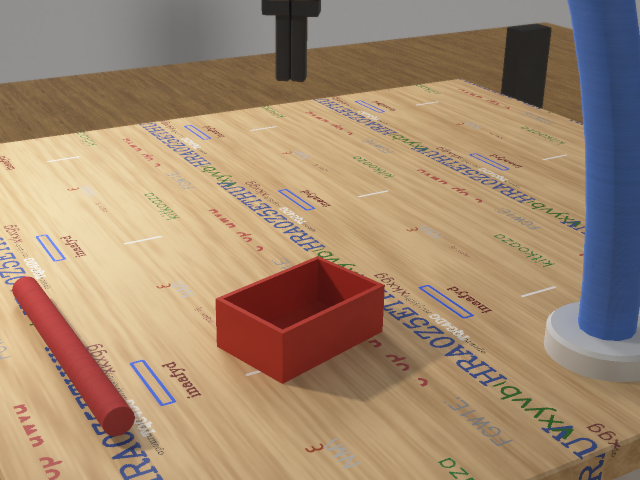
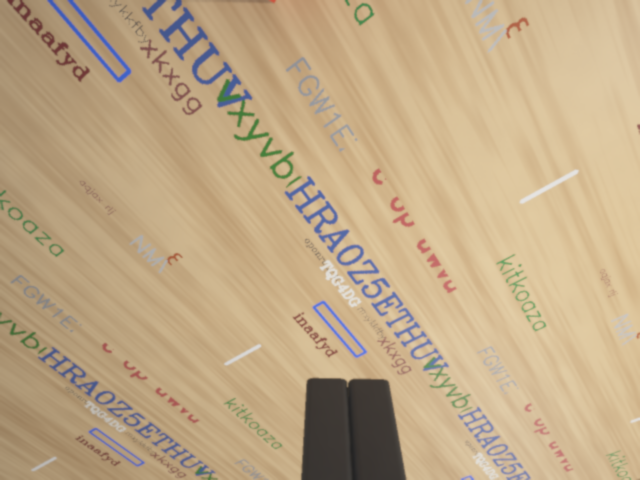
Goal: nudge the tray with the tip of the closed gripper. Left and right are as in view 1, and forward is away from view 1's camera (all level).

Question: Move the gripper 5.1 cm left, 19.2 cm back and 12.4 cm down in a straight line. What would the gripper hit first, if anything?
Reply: The tray
